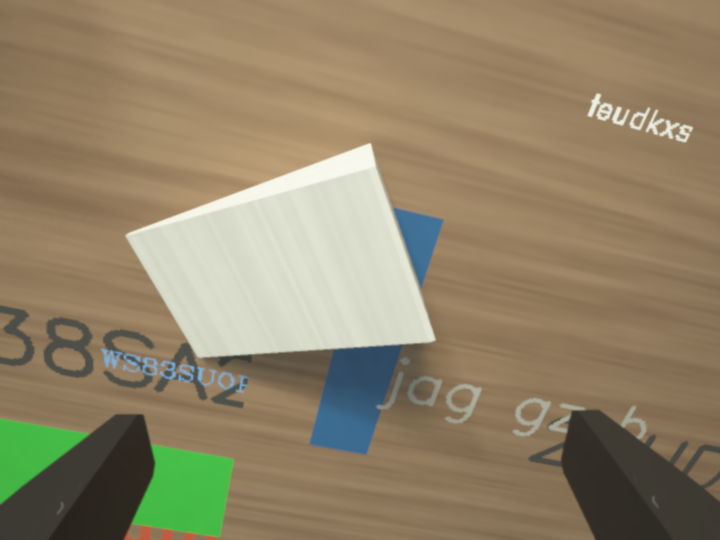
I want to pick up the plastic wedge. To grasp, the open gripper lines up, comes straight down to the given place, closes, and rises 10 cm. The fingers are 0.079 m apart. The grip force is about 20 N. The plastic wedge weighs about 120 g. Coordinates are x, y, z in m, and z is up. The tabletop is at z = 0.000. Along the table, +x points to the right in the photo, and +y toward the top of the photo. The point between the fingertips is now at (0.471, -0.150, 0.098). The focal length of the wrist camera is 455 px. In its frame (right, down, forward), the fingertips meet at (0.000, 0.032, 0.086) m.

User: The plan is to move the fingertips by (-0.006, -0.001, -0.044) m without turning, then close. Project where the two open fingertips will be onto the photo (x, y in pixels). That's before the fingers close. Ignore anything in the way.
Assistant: (194, 325) and (477, 323)

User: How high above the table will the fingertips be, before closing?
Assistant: 0.054 m

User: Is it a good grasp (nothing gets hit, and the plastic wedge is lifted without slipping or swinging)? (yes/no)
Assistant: no

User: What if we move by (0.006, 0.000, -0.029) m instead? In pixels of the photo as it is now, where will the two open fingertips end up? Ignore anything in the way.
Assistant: (222, 352) and (539, 349)
